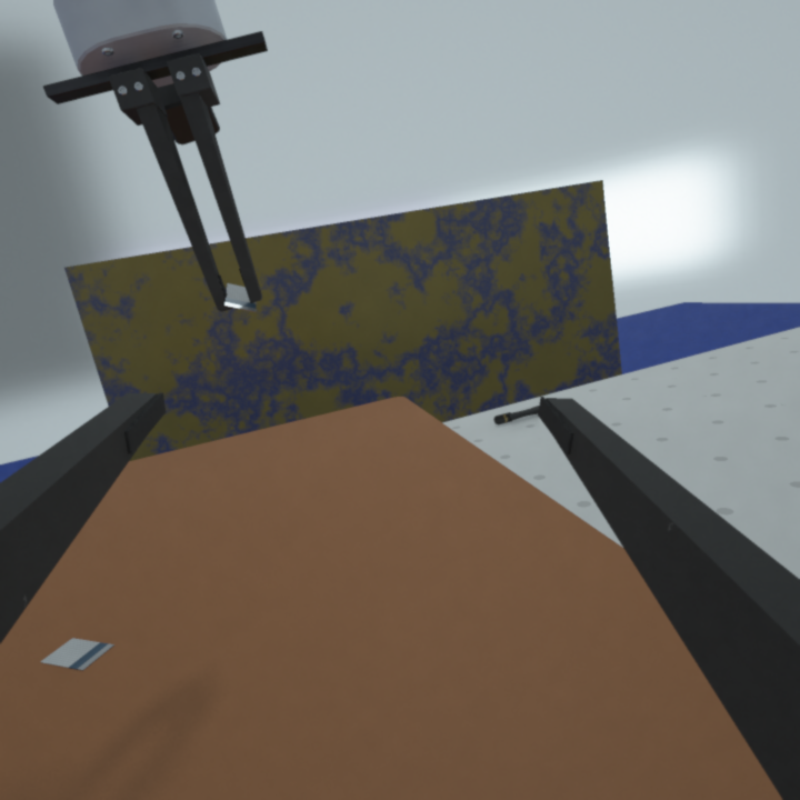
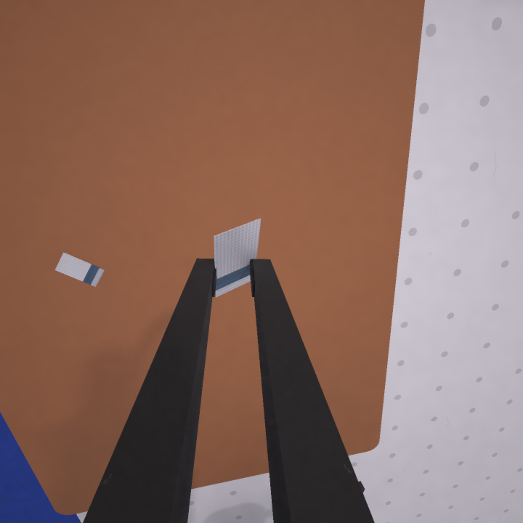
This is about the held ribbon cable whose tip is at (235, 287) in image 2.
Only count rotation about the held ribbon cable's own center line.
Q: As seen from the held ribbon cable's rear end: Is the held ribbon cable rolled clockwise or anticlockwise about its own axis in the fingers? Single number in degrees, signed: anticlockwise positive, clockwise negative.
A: 31.3

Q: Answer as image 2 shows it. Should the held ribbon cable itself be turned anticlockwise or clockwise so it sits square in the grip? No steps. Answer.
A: clockwise
